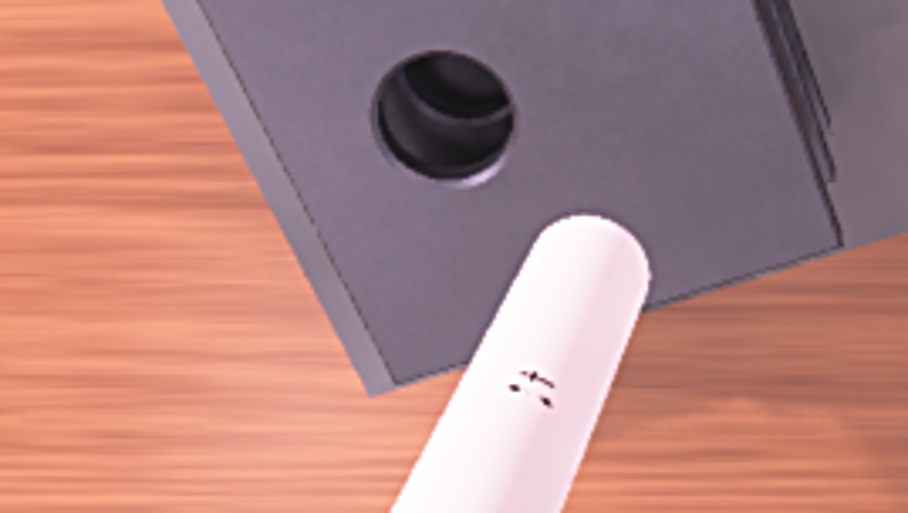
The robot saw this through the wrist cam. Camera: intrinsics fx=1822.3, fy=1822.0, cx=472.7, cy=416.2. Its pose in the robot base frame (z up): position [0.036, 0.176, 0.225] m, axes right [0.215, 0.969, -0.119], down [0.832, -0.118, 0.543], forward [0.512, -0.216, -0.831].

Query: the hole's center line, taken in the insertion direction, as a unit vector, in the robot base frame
[0.00, 0.00, -1.00]
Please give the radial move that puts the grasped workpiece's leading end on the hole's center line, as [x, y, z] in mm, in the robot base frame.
[-5.7, -15.7, 0.0]
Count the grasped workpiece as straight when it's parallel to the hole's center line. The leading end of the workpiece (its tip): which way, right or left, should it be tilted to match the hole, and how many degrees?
Left, 8°
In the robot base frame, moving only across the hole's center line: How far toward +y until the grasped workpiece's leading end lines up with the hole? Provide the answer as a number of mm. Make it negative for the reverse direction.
-15.7
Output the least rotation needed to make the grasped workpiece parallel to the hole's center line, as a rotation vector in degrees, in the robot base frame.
[-7, 4, 0]
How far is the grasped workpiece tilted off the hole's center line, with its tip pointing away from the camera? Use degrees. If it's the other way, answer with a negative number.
1
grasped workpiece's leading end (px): (589, 272)
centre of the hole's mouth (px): (444, 121)
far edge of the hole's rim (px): (432, 181)
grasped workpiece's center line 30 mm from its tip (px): (512, 439)
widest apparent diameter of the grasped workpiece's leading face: 120 px
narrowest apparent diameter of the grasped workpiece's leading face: 106 px
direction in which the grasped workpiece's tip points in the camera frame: [0.25, -0.49, 0.84]
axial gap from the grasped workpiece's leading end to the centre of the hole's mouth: 25.9 mm
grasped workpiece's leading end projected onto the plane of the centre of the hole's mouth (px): (606, 149)
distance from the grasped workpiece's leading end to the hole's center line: 16.7 mm
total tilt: 8°
